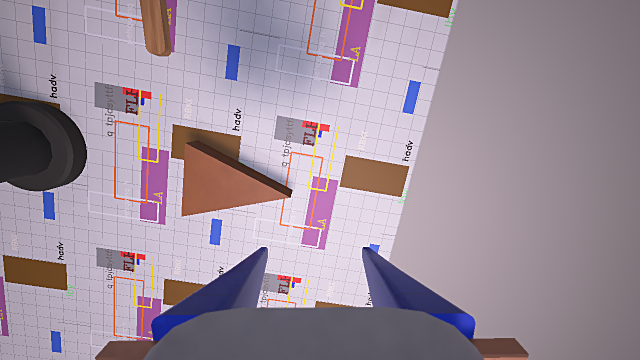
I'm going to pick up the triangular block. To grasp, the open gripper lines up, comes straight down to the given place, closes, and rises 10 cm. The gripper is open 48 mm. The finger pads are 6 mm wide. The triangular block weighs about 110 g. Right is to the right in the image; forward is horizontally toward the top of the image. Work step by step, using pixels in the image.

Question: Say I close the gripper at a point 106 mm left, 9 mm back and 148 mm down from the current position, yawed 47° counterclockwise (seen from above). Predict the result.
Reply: Open fingertips: (198, 206) and (227, 174)
Their height above the table: 18 mm
Way in: a finger hits the triangular block at (227, 176).
Answer: A finger hits the triangular block on the way in.
